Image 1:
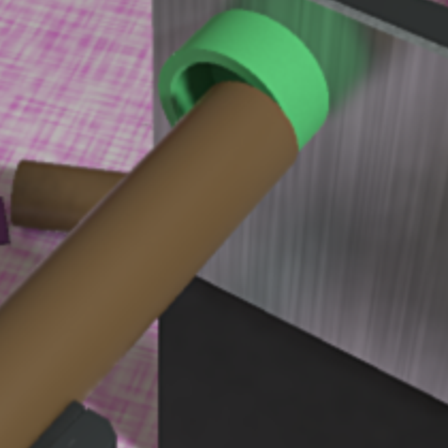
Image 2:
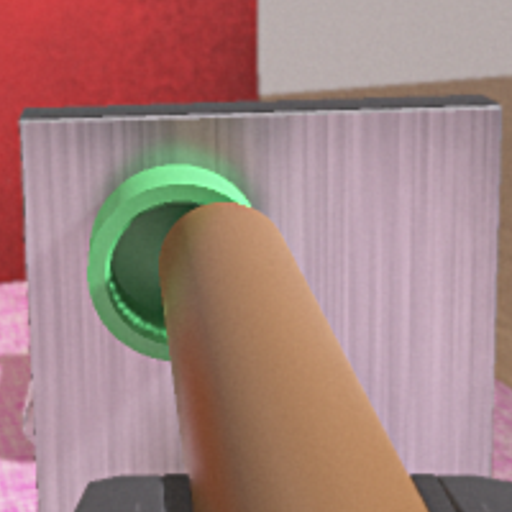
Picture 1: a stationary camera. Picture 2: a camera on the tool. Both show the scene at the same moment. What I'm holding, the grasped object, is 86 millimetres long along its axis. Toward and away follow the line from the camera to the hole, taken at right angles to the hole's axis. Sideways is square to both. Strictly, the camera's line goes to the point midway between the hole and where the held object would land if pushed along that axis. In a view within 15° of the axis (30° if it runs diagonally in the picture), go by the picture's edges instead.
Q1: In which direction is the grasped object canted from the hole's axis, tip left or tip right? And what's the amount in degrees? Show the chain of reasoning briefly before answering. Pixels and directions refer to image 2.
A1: Tip at [223, 265]
50 mm back along its center line: [272, 419]
If it were straight, that would be at [268, 417]
The difference has a component of 3.5 px right
At about 9.68 px/mm, that's 3.5 / 9.68 = 0.4 mm
Its back end leans asin(0.4 / 50) = 0° that way
Answer: 0°
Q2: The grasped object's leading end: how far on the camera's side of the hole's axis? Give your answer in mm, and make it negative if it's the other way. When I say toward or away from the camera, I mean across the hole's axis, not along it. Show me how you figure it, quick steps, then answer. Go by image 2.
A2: Image 2: tip at [223, 265], hole at [180, 274]
Image 1: tip at [250, 128], hole at [223, 116]
Let g be the gap along the axis, d the offset away from image 2's camera, and s the offset to the right in image 2
s ≈ 6.7 mm
In image 2 it looks -0.2 mm out along the axis: 0.32 g + 0.94 d - 0.06 s = -0.2
In image 1 it looks -1.6 mm out along the axis: 0.78 g + 0.47 d - 0.41 s = -1.6
Solving: g = 1.7 mm, d = -0.4 mm
Answer: 0.4
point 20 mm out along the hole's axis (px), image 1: [158, 182]
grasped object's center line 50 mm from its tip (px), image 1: [79, 312]
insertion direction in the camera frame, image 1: [0.55, -0.61, 0.57]
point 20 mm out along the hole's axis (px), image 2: [188, 322]
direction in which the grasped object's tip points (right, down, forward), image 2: [-0.01, -0.17, 0.99]
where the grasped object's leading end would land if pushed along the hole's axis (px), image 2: [222, 261]
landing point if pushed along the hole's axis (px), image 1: [255, 123]
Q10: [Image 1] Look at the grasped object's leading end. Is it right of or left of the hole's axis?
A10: right
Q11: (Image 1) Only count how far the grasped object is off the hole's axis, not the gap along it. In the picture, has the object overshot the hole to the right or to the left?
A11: It has overshot to the right.
